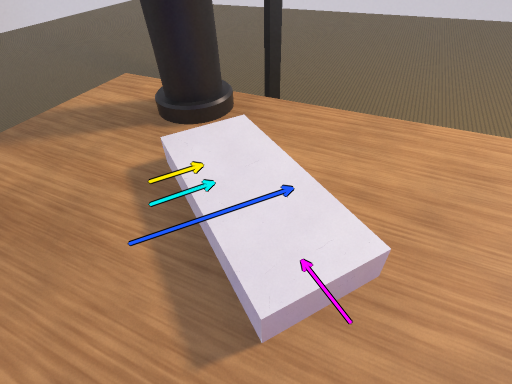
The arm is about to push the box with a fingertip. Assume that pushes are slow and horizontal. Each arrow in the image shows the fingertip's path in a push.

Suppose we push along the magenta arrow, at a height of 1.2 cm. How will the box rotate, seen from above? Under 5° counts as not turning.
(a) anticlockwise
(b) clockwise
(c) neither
c

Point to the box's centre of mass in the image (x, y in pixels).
(250, 194)
